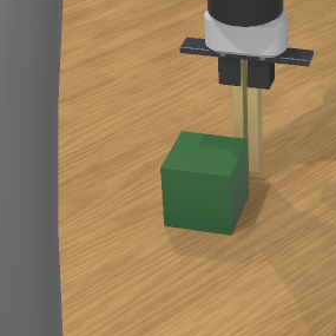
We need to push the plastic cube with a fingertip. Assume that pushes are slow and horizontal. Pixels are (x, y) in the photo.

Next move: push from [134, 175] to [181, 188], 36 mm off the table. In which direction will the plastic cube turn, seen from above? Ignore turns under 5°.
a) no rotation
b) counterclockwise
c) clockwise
b
